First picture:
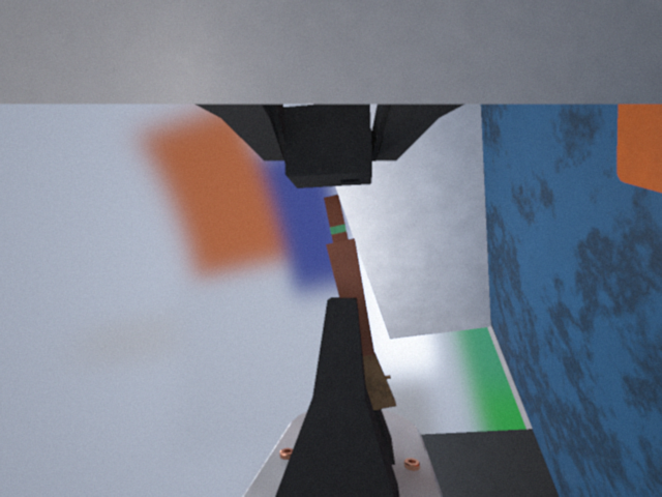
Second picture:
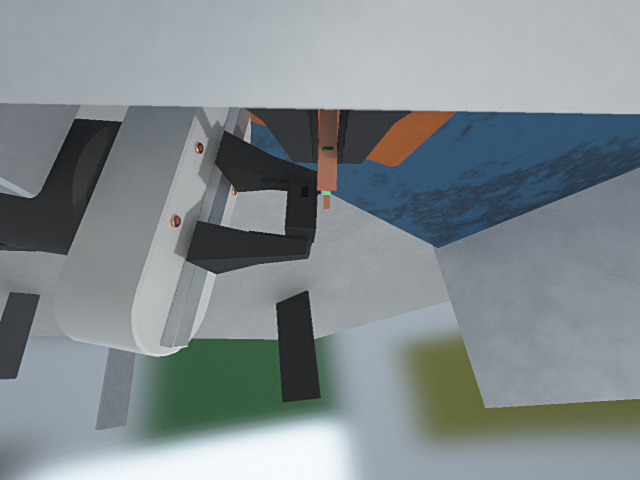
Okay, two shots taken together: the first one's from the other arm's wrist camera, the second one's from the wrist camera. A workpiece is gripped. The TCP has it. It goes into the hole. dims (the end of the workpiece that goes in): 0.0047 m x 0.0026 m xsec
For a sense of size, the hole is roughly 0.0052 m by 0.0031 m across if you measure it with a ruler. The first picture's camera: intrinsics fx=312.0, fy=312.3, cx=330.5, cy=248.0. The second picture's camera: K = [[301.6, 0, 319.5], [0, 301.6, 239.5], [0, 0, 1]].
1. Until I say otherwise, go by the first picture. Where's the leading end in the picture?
[331, 197]
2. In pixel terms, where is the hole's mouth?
[350, 180]
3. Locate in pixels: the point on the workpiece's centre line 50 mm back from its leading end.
[366, 361]
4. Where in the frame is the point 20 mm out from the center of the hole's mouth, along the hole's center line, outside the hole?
[351, 251]
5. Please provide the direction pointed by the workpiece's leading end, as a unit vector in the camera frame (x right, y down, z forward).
[-0.20, -0.96, 0.18]
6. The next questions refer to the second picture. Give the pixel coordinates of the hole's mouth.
[304, 191]
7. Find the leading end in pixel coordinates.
[326, 204]
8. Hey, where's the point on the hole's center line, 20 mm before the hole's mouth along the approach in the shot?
[305, 166]
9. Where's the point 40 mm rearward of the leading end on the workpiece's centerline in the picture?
[328, 126]
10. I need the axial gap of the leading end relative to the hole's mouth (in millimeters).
2.1 mm
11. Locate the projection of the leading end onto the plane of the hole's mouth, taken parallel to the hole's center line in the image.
[326, 206]
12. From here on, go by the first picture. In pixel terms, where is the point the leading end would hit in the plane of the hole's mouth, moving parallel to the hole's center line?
[331, 190]
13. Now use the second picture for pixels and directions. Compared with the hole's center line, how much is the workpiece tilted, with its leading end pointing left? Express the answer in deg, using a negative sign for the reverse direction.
-6
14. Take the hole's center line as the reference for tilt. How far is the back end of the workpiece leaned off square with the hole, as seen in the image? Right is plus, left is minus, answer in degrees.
-6°
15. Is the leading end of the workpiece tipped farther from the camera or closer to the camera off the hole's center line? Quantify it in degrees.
Closer, 10°
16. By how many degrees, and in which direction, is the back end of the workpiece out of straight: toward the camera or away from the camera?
10°, away from the camera
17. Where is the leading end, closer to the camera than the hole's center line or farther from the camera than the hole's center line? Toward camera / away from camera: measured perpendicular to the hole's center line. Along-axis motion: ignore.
Closer
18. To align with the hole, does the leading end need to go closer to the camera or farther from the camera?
Farther
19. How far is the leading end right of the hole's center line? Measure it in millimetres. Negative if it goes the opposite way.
9.8
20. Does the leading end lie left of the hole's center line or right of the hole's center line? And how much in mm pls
Right, 9.8 mm
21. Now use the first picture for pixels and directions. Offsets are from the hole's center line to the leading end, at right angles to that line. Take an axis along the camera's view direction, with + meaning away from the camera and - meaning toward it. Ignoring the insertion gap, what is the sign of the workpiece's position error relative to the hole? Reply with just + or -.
+
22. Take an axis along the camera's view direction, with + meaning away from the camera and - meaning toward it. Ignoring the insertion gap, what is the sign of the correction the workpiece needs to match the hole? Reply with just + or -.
-
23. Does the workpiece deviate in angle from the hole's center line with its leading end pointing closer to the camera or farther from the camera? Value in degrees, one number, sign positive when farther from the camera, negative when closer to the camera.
6
